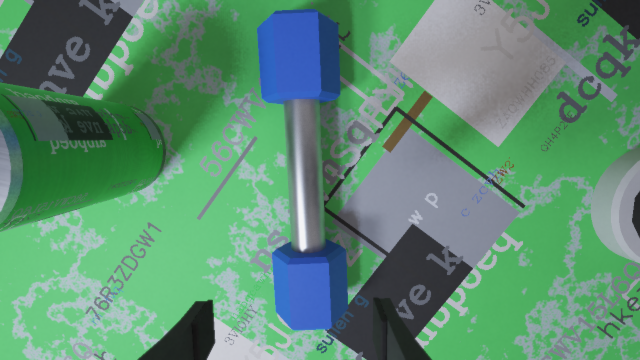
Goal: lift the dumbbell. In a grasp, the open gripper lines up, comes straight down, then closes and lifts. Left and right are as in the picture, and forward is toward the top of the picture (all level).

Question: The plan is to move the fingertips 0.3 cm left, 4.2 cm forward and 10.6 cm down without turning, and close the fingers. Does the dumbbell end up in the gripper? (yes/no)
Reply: yes

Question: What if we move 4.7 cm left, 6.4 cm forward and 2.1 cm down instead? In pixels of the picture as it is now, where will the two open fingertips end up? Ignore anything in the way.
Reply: [111, 150] and [255, 148]

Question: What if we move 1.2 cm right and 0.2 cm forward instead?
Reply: [247, 315] and [405, 312]

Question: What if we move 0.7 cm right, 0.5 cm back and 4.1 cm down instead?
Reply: [254, 285] and [372, 283]

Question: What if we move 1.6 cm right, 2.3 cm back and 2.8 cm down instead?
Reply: [269, 332] and [395, 330]

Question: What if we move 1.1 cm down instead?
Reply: [223, 305] and [368, 303]

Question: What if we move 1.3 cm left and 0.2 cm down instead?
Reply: [182, 318] and [338, 315]

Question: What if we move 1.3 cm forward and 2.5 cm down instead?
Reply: [230, 262] and [363, 260]
